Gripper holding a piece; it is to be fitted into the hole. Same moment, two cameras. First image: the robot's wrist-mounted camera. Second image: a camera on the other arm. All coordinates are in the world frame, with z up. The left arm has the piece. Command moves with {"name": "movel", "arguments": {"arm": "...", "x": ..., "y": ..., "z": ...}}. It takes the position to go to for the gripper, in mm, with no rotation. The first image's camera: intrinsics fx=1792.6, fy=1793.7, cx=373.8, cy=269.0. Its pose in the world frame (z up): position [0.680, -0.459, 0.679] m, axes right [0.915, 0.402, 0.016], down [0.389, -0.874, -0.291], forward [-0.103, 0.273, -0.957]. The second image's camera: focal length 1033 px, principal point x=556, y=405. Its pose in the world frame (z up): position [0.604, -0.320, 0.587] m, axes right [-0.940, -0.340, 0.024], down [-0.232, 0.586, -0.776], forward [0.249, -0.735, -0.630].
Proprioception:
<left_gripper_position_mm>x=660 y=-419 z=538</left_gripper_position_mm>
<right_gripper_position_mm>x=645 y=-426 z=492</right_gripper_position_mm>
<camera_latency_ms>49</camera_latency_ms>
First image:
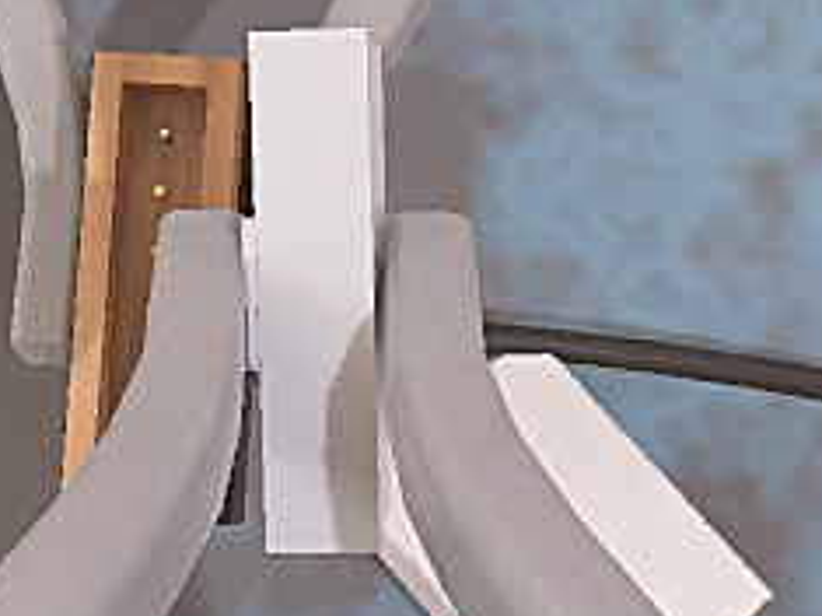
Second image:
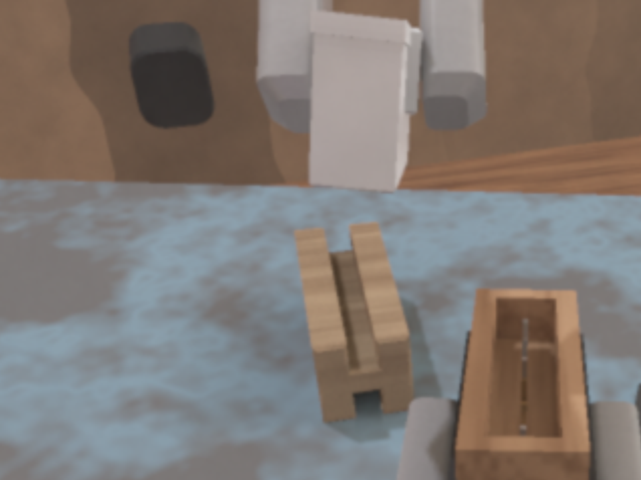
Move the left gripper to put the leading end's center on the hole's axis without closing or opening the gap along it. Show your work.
Now at x=660 y=-419 z=538
Move by x=-19 y=-5 z=0
x: 660 - 19 = 641
y: -419 - 5 = -424
z: 538 + 0 = 538
Answer: {"name": "movel", "arguments": {"arm": "left", "x": 641, "y": -424, "z": 538}}
